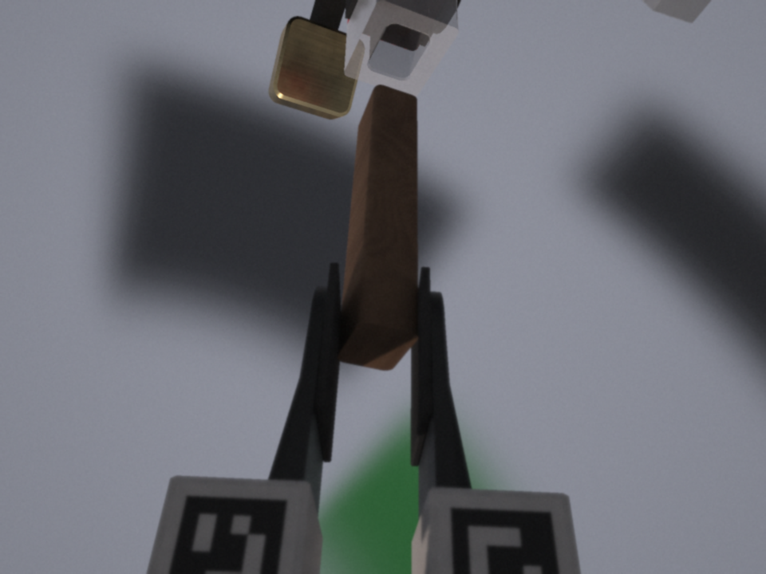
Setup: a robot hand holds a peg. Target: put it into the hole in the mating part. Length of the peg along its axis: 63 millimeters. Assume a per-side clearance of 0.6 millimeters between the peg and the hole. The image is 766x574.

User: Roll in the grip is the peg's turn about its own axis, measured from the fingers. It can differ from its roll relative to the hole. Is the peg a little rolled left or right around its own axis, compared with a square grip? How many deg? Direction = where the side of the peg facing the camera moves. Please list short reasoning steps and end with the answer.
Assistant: Across its tip, its midline runs from (365, 107) to (407, 121)
Square in the fingers, that would run from (364, 113) to (409, 115)
So it's rolled about 18° right
=> Right, 18°
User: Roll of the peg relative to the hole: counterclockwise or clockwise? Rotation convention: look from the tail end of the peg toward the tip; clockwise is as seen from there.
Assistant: Counterclockwise
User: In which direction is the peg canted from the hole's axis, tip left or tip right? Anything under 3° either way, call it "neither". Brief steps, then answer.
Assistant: Tip at (387, 114)
50 mm back along its center line: (379, 288)
If it were straight, that would be at (382, 312)
The difference has a component of 3.2 px left
At about 5.28 px/mm, that's 3.2 / 5.28 = 0.6 mm
Its tail end leans asin(0.6 / 50) = 1° that way, so its tip points right
=> neither
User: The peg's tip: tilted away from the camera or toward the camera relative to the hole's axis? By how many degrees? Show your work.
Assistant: If it were straight, the peg would be seen about 48° from end-on
It's seen about 37° from end-on
Its tail end leans 48 - 37 = 11° toward the camera, so its tip points away from the camera
=> Away, 11°
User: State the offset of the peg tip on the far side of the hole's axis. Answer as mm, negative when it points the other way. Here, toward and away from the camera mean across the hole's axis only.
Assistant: -2.5
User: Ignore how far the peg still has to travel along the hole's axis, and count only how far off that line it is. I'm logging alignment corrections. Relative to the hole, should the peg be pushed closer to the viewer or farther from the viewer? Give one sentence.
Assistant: It should be pushed farther from the viewer.
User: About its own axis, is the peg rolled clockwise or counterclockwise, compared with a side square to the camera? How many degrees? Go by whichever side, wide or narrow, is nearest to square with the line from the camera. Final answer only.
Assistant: Clockwise, 18°
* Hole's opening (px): (398, 53)
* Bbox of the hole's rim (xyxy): [366, 22, 433, 81]
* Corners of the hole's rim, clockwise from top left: (389, 22), (433, 38), (406, 81), (366, 67)
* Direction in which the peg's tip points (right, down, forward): [0.04, -0.81, 0.58]
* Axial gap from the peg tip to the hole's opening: 22.2 mm
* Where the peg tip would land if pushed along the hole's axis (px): (388, 45)
